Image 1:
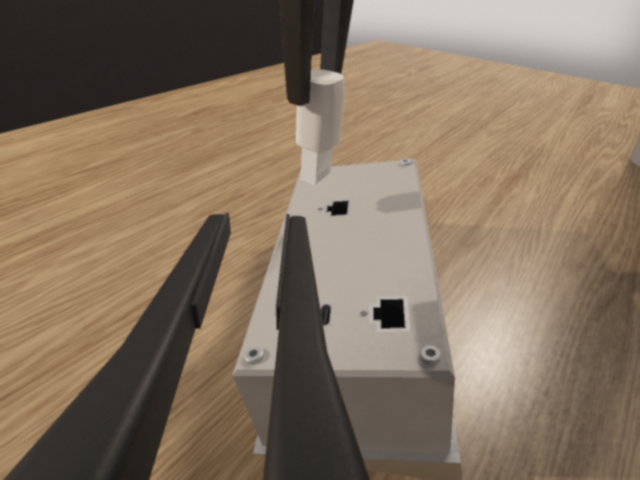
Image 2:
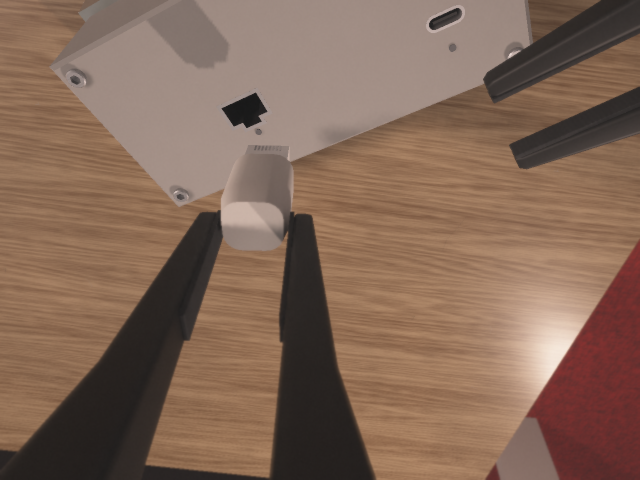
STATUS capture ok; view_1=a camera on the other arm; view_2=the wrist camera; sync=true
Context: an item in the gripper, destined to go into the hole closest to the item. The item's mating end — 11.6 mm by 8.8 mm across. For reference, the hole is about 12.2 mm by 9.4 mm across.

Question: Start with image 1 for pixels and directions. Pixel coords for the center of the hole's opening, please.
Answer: (339, 208)
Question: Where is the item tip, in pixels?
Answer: (315, 176)
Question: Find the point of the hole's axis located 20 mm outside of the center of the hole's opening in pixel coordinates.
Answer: (334, 165)
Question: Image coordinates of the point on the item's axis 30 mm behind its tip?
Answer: (320, 103)
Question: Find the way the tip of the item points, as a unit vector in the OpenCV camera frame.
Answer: [-0.05, 0.77, 0.64]
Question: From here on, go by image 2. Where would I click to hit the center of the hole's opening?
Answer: (244, 110)
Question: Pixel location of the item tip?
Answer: (269, 156)
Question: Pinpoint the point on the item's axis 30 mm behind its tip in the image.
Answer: (257, 206)
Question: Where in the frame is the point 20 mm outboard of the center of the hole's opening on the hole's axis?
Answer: (239, 147)
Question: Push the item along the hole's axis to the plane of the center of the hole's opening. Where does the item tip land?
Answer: (271, 121)
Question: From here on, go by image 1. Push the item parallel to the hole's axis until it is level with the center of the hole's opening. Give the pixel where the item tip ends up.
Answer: (322, 216)
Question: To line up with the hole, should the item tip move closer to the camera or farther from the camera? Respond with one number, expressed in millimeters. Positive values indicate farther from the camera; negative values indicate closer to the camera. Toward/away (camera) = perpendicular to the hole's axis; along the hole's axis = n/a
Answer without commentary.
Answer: +4
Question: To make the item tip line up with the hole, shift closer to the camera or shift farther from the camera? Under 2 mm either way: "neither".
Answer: farther
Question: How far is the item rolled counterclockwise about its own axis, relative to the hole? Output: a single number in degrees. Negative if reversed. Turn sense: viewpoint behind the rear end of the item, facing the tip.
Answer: -26
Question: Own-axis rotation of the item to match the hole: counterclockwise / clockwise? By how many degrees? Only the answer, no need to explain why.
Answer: counterclockwise, 26°
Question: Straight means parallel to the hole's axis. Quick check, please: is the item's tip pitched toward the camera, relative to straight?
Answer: No
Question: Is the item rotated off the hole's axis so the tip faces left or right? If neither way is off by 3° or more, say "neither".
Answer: left
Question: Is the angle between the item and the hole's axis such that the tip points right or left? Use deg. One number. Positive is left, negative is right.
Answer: +12
